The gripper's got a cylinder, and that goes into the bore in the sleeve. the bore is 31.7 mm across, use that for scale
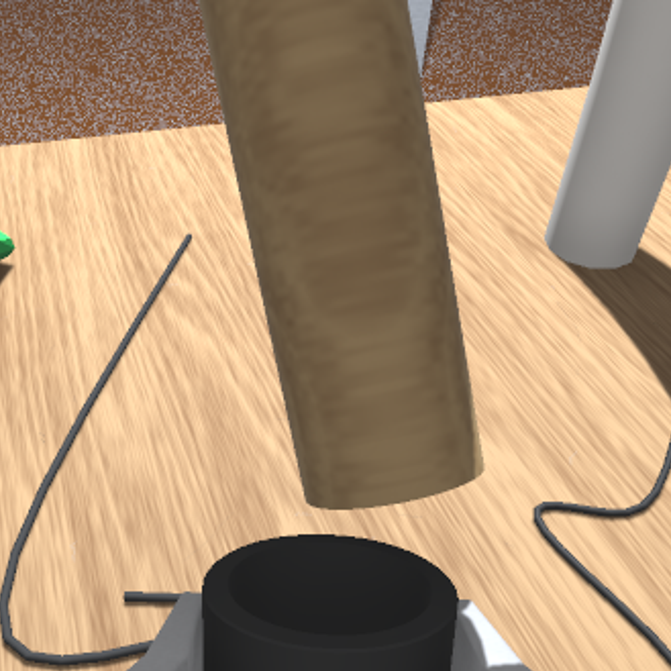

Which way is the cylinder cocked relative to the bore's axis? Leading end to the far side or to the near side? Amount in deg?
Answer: near side, 6 degrees

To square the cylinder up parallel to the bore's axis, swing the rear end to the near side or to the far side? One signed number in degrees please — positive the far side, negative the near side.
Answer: -6

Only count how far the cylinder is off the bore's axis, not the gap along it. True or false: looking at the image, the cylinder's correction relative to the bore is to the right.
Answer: False

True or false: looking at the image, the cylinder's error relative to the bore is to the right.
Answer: True

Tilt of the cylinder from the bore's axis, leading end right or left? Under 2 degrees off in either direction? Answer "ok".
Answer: right

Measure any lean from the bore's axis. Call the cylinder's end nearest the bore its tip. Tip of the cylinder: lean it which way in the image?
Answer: Left

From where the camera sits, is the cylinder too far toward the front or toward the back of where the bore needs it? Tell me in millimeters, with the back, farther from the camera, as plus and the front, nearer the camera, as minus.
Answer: +11.3 mm

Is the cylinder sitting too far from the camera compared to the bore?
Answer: Yes

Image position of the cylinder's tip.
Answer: x=392, y=482

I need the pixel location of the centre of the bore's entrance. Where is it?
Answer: x=329, y=582

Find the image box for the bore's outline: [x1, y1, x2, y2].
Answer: [227, 542, 432, 635]

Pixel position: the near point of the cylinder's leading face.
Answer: x=392, y=504

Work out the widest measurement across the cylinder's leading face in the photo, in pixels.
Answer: 181 px

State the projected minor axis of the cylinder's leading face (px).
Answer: 39 px

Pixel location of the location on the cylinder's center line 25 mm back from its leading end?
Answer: x=363, y=328

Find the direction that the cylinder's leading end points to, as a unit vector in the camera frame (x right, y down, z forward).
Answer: [0.21, 0.96, 0.20]

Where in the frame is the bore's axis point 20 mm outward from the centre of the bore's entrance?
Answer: x=335, y=460

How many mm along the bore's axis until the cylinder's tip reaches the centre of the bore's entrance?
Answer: 13.3 mm

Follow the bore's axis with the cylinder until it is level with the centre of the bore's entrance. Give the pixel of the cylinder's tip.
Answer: x=387, y=557

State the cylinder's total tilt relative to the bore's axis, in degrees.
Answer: 16 degrees
